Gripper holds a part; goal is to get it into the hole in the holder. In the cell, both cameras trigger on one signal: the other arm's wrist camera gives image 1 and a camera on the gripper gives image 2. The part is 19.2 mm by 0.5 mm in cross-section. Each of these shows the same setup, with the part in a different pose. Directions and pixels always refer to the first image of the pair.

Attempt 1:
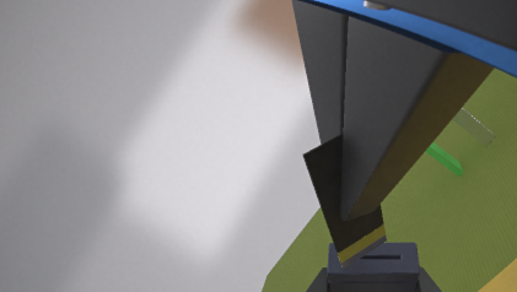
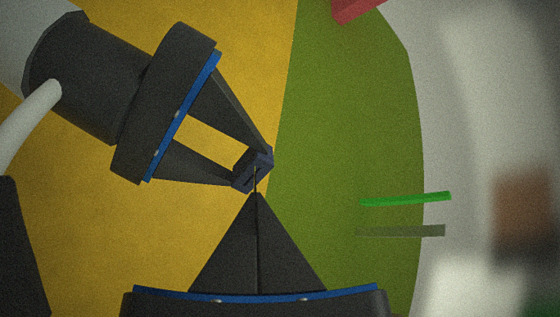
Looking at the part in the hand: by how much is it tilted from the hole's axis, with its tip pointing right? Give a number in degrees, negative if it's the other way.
9
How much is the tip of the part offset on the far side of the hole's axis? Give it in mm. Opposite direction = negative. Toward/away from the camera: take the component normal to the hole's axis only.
-0.2
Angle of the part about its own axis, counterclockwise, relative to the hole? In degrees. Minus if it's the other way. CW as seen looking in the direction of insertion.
33
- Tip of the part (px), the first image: [365, 254]
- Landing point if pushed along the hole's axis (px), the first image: [364, 257]

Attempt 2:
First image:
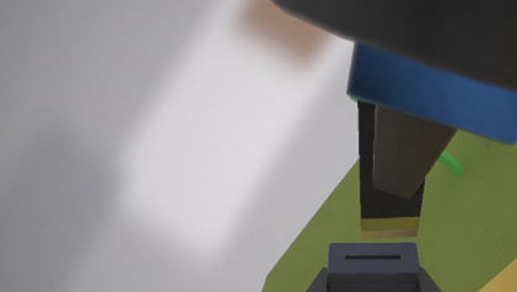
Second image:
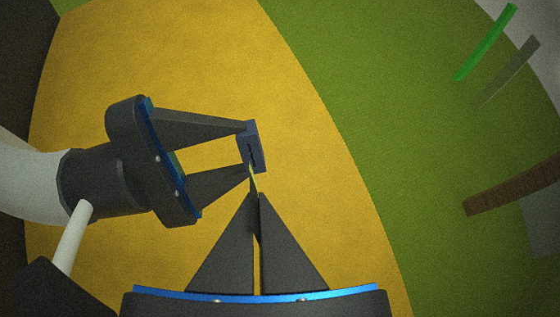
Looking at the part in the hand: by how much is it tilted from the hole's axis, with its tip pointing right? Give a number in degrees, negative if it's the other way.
1
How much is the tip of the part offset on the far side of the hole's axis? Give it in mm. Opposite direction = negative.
-0.1
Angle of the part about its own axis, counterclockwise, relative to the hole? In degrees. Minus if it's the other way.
2
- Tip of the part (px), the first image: [389, 237]
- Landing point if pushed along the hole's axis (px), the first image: [386, 258]
